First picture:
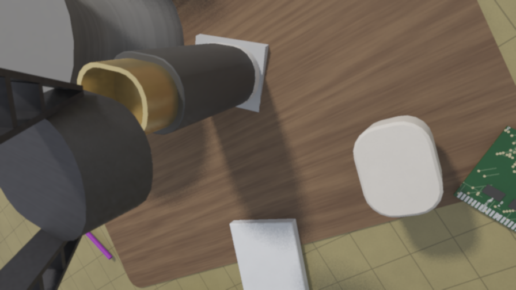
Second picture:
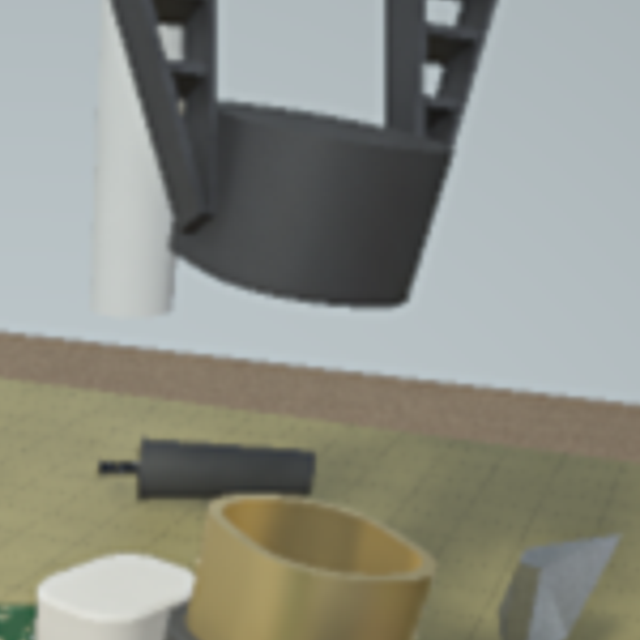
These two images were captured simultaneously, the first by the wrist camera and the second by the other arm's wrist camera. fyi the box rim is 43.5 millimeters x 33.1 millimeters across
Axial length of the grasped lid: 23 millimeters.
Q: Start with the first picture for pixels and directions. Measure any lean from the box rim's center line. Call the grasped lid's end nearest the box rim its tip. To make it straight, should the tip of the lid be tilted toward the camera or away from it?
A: The tip should be tilted 4° away from the camera.
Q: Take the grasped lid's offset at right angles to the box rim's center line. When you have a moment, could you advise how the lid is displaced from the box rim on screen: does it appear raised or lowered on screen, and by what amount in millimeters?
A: Lowered, 16.0 mm
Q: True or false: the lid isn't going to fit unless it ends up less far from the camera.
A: False
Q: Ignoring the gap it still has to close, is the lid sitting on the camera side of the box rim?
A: Yes
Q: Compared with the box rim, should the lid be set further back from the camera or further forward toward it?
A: Further back
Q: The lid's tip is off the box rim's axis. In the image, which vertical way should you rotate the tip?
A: Up
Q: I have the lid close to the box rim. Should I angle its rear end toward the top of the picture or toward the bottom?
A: Bottom
